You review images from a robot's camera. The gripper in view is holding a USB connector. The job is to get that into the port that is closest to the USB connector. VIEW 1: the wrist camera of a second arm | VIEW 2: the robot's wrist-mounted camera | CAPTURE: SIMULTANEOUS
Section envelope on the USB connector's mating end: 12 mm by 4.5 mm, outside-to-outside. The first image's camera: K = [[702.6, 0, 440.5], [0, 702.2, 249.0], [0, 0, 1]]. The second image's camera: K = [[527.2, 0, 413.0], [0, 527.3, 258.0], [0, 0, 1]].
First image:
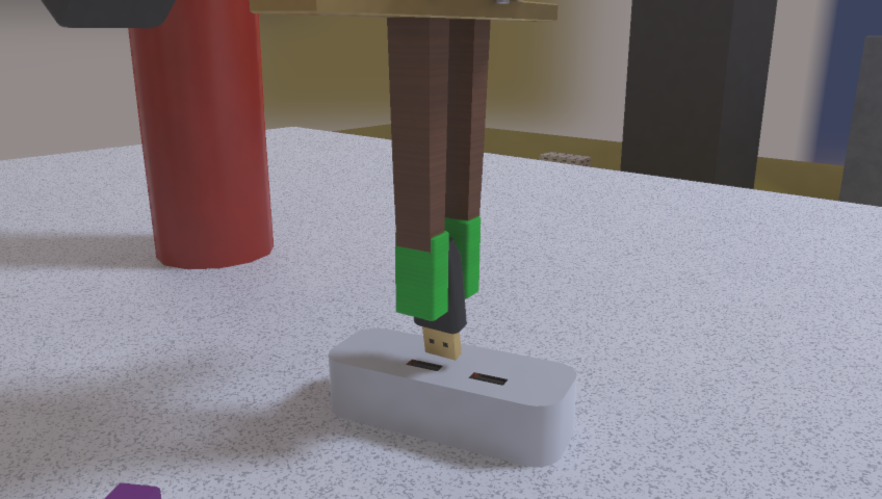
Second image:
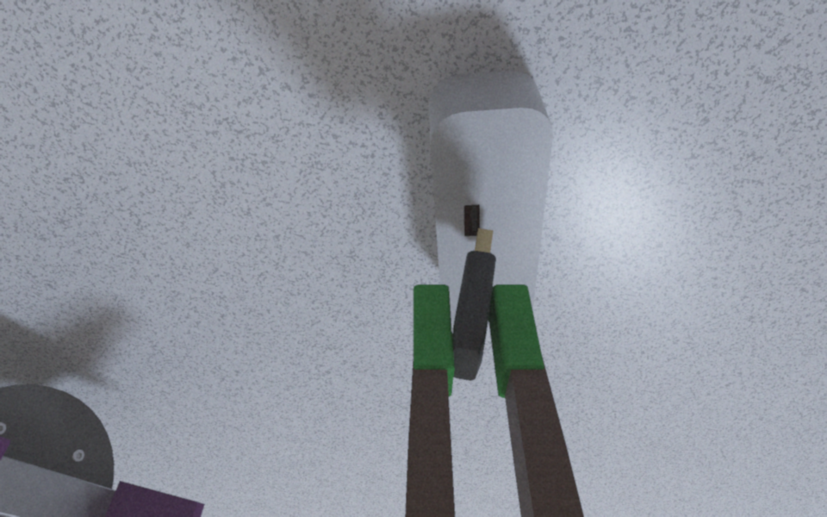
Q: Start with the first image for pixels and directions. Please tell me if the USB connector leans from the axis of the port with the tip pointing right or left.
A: Right
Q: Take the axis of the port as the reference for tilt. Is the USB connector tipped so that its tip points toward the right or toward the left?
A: Its tip points toward the right.
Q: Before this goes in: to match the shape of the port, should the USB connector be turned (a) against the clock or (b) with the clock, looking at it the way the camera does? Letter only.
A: a
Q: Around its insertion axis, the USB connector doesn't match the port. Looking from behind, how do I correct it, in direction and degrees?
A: Counter-clockwise by 4.7°
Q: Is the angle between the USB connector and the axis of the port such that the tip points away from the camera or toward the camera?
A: Away
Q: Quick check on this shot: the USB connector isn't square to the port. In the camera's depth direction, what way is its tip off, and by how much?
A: Away from the camera, 10.5°
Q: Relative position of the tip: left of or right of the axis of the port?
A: Right
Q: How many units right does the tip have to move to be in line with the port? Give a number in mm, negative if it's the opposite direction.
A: -6
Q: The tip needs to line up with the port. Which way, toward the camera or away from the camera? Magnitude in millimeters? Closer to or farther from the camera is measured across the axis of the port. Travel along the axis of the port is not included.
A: 0 mm
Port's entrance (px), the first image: (424, 365)
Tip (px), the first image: (443, 353)
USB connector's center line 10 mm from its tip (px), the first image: (440, 328)
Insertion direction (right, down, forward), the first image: [0.01, 0.96, 0.29]
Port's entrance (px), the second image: (471, 220)
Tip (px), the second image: (484, 243)
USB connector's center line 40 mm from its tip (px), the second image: (466, 352)
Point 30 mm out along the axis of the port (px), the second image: (481, 295)
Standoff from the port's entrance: 4 mm
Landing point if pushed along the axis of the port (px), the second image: (482, 234)
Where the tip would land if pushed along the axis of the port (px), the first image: (443, 364)
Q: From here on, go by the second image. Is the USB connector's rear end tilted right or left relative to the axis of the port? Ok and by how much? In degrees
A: Left, 11.5°
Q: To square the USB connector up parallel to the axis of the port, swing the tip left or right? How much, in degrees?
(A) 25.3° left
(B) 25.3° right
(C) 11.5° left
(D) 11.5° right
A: C
